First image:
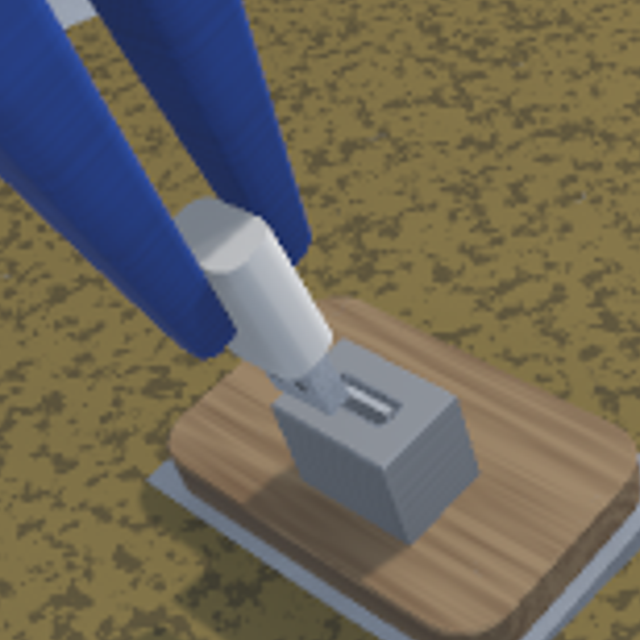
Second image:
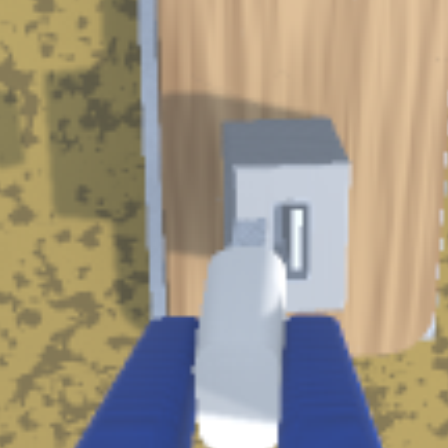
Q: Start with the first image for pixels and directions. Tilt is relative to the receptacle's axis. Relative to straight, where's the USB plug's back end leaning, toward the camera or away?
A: It's leaning toward the camera.

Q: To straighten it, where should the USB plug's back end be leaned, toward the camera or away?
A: It should be leaned away from the camera.

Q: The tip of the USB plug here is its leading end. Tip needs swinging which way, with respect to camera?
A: Toward the camera.

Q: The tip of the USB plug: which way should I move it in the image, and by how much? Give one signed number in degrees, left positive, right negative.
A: 7°

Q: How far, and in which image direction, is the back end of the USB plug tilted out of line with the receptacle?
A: 7° to the left

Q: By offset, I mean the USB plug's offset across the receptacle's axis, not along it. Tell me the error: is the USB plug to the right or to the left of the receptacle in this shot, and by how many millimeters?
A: To the left, 6.2 millimeters

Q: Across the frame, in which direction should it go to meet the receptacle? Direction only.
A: right

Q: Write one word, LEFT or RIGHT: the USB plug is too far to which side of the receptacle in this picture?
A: LEFT

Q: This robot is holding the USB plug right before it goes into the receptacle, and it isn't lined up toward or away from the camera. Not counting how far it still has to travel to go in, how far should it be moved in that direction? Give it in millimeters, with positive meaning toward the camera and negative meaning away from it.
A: -1.9 mm

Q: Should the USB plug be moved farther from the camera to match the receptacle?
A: Yes
